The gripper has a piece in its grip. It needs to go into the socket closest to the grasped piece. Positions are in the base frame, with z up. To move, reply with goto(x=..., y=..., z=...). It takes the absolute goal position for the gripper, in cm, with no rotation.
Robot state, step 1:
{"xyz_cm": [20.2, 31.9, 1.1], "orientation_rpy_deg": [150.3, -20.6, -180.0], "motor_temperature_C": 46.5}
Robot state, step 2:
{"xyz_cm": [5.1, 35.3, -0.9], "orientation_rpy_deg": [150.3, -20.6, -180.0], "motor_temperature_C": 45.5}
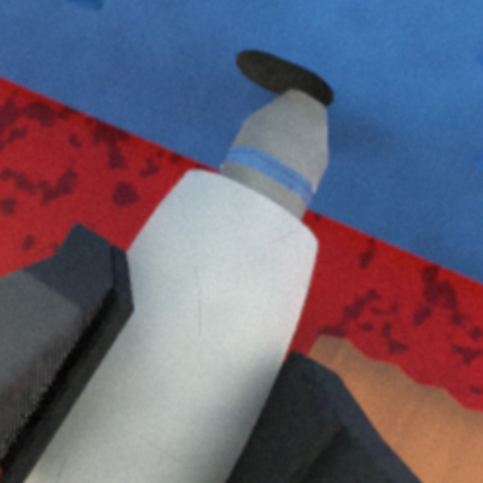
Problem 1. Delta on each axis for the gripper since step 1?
[-15.1, 3.4, -2.0]
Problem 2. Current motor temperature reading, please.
45.5 C
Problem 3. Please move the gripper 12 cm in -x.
goto(x=-6.9, y=35.3, z=-0.9)
